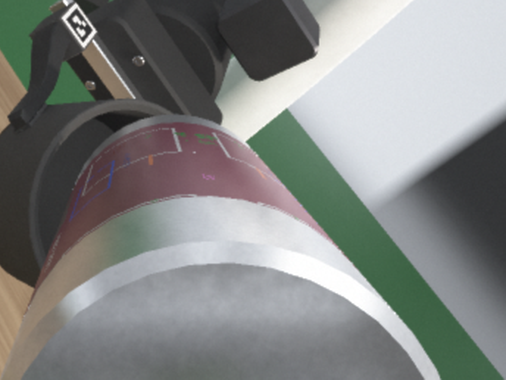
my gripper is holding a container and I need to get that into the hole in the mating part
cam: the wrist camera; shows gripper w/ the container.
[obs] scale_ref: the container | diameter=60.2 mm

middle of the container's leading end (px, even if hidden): (173,217)
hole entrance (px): (129,206)
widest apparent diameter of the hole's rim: 199 px
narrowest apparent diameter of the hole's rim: 164 px
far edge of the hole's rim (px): (204,220)
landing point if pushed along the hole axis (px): (129,208)
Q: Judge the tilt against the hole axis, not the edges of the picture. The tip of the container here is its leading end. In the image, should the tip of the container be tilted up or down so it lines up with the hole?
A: down
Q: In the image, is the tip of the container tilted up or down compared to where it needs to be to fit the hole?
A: up
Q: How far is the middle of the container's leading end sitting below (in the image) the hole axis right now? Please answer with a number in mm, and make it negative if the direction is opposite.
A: 0.7
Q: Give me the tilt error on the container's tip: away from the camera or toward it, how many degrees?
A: Away from the camera, 29°
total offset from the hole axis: 0.7 mm
